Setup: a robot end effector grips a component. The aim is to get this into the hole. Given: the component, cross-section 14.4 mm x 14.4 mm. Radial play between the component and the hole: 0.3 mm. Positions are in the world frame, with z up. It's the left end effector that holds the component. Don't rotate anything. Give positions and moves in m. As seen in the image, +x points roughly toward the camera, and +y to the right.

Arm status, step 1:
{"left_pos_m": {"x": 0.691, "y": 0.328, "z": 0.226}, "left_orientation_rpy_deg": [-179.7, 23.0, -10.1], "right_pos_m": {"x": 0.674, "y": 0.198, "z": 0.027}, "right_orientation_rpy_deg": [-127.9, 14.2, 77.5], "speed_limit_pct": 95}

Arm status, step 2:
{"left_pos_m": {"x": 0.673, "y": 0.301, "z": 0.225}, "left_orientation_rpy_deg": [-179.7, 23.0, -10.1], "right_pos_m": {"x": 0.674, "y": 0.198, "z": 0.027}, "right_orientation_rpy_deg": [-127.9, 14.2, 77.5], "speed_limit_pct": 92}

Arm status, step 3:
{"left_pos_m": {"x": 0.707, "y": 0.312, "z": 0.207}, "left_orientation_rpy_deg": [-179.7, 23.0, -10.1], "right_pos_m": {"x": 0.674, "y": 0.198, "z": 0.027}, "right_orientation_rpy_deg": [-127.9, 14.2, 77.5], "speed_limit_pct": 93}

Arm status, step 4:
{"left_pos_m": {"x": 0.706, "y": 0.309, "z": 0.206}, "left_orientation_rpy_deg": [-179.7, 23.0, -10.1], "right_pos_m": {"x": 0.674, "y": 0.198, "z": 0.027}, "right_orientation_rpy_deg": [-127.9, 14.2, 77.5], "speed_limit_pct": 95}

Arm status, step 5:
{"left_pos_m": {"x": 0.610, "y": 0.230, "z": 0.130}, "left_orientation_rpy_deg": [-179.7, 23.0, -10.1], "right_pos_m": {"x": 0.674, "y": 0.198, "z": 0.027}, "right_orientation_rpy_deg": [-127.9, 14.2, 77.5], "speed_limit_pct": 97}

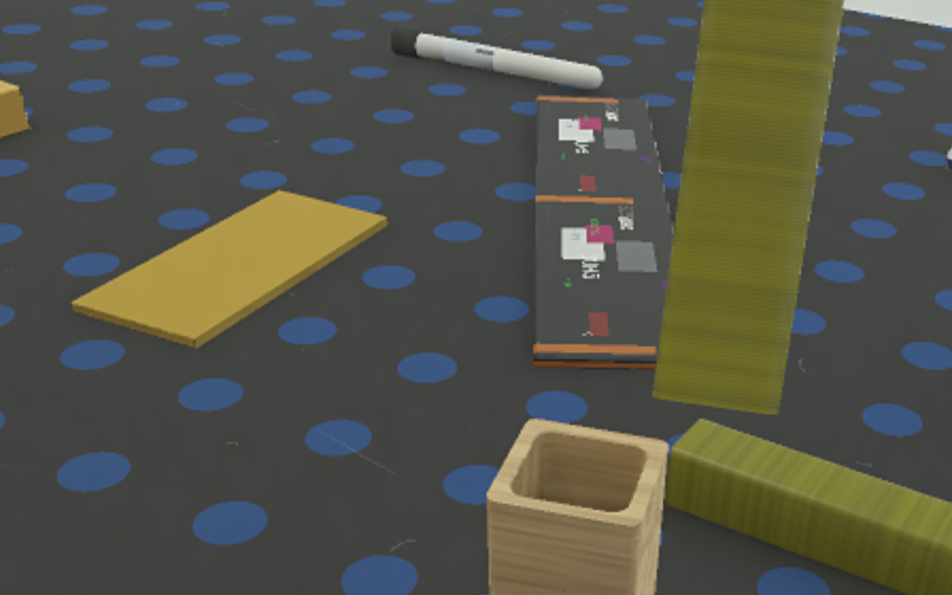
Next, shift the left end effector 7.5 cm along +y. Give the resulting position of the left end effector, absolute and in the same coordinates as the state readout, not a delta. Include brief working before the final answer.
Now at {"x": 0.610, "y": 0.230, "z": 0.130}
Move by {"x": 0.000, "y": 0.075, "z": 0.000}
x: 0.610 + 0.000 = 0.610
y: 0.230 + 0.075 = 0.305
z: 0.130 + 0.000 = 0.130
Answer: {"x": 0.610, "y": 0.305, "z": 0.130}

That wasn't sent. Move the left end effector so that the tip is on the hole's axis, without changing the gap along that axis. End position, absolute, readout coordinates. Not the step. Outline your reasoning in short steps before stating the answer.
Now at {"x": 0.610, "y": 0.230, "z": 0.130}
Move by {"x": -0.004, "y": -0.016, "z": 0.000}
x: 0.610 - 0.004 = 0.606
y: 0.230 - 0.016 = 0.214
z: 0.130 + 0.000 = 0.130
Answer: {"x": 0.606, "y": 0.214, "z": 0.130}
